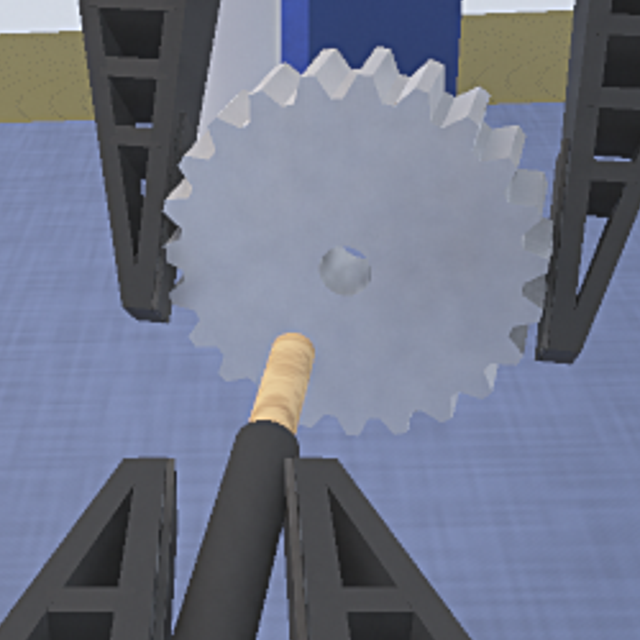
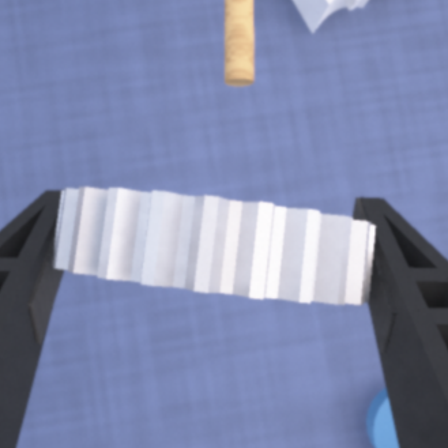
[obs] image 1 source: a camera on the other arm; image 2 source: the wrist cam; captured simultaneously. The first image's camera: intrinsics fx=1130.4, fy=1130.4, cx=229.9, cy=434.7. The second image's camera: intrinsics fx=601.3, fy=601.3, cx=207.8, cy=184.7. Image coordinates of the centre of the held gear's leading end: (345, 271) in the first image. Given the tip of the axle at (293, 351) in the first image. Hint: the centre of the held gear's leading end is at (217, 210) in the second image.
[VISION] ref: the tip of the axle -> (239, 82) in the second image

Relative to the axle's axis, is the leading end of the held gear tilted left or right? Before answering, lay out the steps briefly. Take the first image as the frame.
Leading end at (345, 271)
10 mm back along its center line: (360, 240)
If it were straight, that would be at (352, 239)
The difference has a component of 8.0 px right
At about 7.22 px/mm, that's 8.0 / 7.22 = 1.1 mm
Its back end leans asin(1.1 / 10) = 6° that way, so its leading end points left
Answer: left
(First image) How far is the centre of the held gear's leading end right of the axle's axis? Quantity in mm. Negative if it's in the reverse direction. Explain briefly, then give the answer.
Leading end at (345, 271), axle at (293, 351)
Gap along the axis ≈ 22.3 mm
Pushed straight on, it lands at (325, 355)
Its miss has a component of 32.2 px right
Scale that way ≈ 8.63 px/mm
Offset = 32.2 / 8.63 = 3.7 mm
Answer: 3.7
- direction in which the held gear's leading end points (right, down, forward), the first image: [-0.29, 0.54, -0.79]
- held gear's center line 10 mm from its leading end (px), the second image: (210, 269)
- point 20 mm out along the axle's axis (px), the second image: (239, 197)
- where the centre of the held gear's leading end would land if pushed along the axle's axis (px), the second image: (217, 82)
